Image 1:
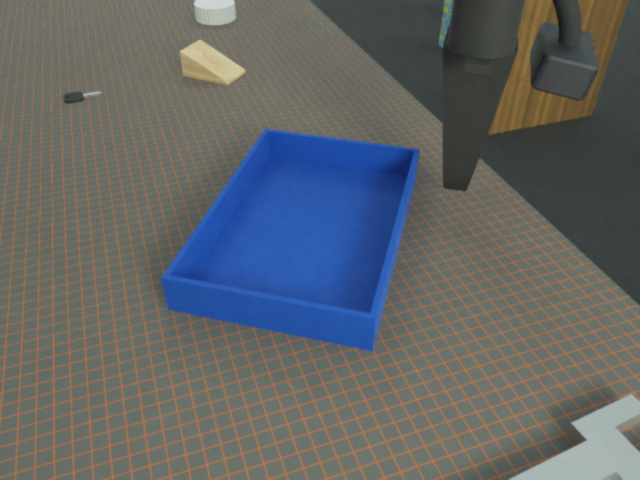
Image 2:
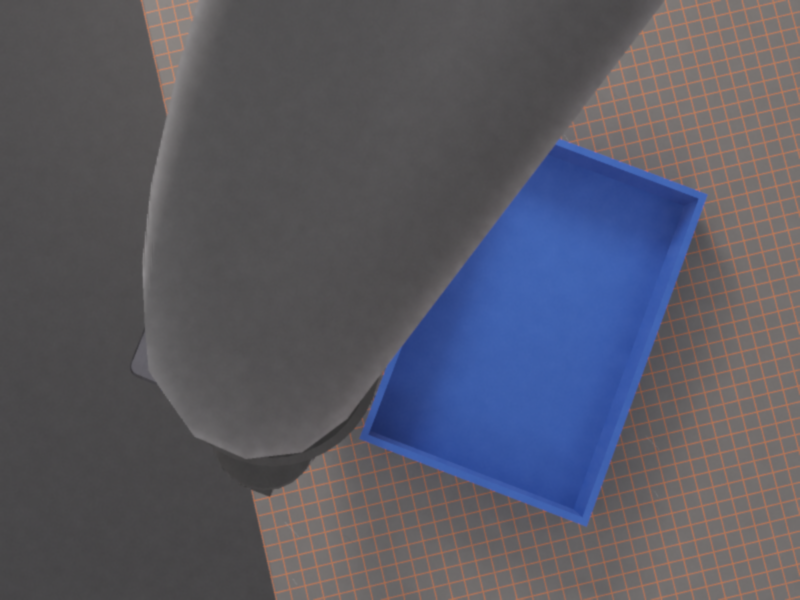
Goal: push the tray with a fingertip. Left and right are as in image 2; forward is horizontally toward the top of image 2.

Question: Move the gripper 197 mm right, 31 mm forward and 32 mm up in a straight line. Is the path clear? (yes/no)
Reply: no
